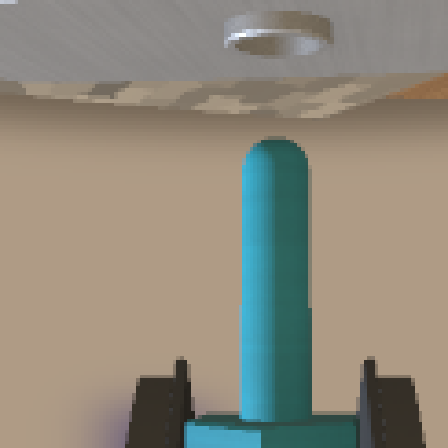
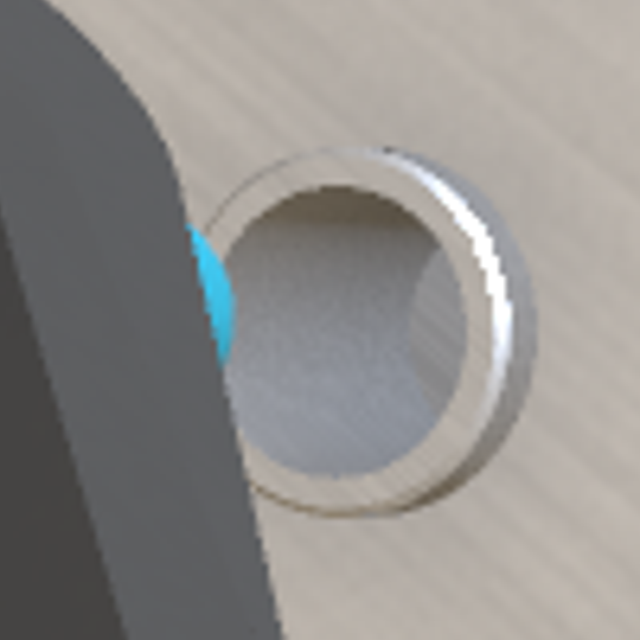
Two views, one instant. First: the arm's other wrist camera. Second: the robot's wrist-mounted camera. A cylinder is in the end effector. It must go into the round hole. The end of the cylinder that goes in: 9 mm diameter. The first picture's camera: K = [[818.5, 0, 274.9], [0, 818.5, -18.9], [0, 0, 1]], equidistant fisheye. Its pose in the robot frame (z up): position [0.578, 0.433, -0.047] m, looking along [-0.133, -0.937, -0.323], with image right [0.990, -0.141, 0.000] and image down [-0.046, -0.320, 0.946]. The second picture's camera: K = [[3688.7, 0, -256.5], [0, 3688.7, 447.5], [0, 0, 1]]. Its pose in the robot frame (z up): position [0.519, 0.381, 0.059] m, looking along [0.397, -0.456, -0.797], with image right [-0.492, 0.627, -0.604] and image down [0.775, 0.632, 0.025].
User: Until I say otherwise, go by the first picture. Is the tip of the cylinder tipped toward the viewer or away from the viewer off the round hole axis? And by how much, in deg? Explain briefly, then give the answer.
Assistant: If it were straight, the cylinder would be seen about 82° from end-on
It's seen about 76° from end-on
Its tail end leans 82 - 76 = 6° toward the viewer, so its tip points away from the viewer
Answer: 6 degrees away

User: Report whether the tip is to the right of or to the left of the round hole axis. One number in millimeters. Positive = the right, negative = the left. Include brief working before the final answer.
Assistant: Tip at (276, 138), round hole at (278, 46)
Gap along the axis ≈ 12.6 mm
Pushed straight in, it lands at (276, 48)
Its miss has a component of 2.3 px to the left
Scale that way ≈ 7.24 px/mm
Offset = 2.3 / 7.24 = 0.3 mm
Answer: -0.3
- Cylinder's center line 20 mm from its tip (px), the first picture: (276, 286)
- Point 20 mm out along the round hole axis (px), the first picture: (278, 192)
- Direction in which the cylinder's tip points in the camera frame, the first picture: [0.00, -0.91, 0.42]
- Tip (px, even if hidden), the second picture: (166, 311)
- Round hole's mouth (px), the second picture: (333, 332)
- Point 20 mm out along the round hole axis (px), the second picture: (69, 332)
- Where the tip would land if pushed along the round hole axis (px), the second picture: (325, 312)

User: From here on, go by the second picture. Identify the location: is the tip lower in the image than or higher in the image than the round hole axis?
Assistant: Higher

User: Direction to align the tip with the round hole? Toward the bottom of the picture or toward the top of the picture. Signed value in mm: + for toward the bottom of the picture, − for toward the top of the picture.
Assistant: 0.8
